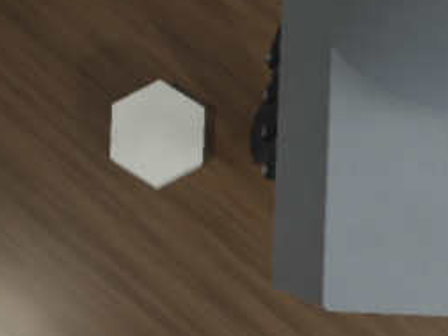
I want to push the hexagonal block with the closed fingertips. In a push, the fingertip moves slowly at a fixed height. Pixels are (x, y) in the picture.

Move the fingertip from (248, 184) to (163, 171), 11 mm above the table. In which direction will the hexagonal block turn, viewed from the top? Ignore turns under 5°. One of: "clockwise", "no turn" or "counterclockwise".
clockwise
